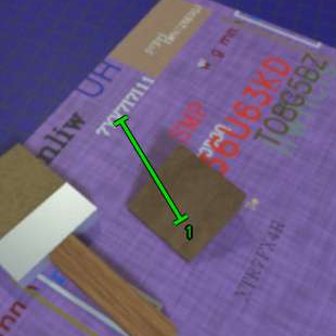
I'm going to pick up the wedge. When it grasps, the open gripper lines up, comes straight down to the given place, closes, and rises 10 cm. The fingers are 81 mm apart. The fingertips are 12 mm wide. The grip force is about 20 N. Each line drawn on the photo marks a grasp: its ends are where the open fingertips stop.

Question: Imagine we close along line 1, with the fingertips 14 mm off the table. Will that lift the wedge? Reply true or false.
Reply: false
